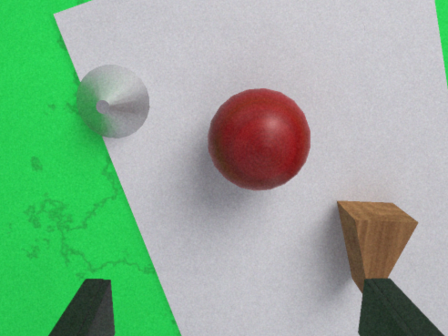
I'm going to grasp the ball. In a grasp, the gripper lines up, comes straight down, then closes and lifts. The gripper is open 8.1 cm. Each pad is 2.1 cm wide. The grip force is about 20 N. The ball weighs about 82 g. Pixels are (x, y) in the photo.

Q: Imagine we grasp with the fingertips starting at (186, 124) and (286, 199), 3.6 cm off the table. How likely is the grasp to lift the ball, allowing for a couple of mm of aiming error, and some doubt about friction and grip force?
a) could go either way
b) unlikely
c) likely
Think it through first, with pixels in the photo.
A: Way in: clear.
The fingers overlap it by 2.6 cm from their tips.
Width at the pads: 5.9 cm
Once gripped, the pads press on it about 20° from head-on.
Weight: about 82 g
Center of mass: (258, 139), 1.9 cm horizontally from the middle of where it's gripped
The pads can hold that.
Answer: c
